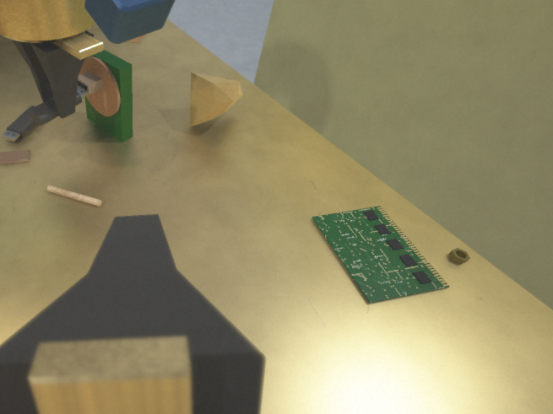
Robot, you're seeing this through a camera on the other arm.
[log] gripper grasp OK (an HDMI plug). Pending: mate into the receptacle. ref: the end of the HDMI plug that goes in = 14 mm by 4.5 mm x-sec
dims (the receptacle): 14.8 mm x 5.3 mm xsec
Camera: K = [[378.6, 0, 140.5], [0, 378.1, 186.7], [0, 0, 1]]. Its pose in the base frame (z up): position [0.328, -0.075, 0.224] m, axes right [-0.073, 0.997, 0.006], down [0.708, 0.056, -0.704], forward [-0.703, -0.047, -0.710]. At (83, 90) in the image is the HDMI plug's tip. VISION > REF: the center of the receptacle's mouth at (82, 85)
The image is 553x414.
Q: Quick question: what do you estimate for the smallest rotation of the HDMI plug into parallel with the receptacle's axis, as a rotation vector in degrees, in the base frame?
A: [-3, -3, -2]
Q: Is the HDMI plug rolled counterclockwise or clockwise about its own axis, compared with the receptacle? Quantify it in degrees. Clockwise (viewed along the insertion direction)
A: Unclear from this view: probably between 19° clockwise and 10° counterclockwise. I'd look again from closer, or from another side.
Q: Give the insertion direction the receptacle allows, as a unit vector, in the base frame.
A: [-0.73, 0.68, 0.00]
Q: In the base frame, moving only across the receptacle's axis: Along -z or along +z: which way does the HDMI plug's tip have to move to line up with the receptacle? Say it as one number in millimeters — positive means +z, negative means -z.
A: 3.5
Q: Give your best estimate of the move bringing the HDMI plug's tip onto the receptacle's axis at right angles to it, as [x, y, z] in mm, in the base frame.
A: [-1.3, -1.4, 3.5]
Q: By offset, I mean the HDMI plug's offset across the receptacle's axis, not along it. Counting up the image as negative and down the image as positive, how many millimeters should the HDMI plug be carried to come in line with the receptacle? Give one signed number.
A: -4.0 mm
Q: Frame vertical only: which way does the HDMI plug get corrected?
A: Toward the top
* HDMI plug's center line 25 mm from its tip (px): (60, 103)
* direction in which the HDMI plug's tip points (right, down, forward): [0.70, -0.56, 0.44]
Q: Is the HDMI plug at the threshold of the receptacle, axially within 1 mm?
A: yes
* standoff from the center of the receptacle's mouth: 0.5 mm
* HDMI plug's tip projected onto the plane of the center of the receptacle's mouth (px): (84, 90)
